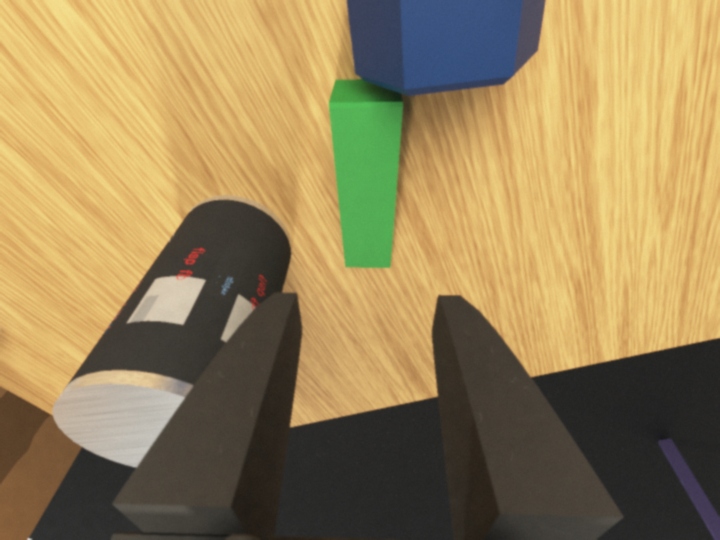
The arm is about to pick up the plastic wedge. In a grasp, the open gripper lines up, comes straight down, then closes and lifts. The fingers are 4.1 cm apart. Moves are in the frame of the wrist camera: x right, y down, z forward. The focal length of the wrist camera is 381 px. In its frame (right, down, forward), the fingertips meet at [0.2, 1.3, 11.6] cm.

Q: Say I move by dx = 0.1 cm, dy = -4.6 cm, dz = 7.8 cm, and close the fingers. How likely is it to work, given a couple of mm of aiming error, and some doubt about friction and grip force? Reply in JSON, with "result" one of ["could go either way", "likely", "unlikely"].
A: {"result": "could go either way"}
